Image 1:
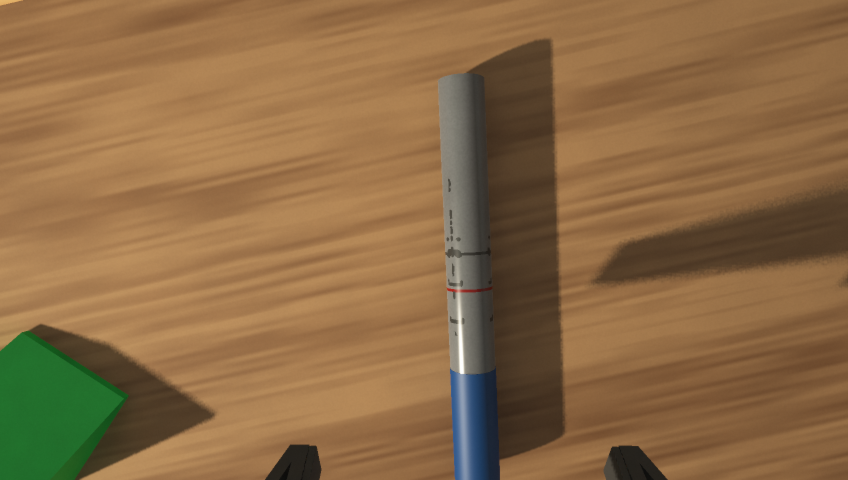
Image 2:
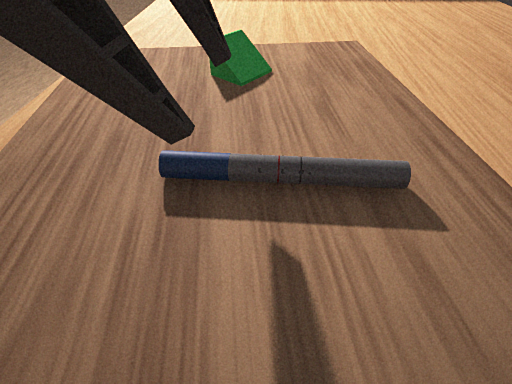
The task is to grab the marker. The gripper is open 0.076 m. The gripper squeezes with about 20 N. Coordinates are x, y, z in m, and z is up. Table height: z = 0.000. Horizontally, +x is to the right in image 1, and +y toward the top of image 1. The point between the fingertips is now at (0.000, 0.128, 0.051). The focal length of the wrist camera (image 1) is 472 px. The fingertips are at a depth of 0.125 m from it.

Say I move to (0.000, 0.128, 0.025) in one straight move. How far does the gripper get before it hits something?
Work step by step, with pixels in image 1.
Path of the gripper's tip: (462, 457) to (456, 415)
Height above the table: 0.051 m to 0.025 m
Nothing is in the way.
Answer: All the way

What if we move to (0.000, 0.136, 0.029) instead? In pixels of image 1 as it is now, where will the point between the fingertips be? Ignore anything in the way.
(457, 396)

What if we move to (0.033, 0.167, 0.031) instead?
(567, 299)
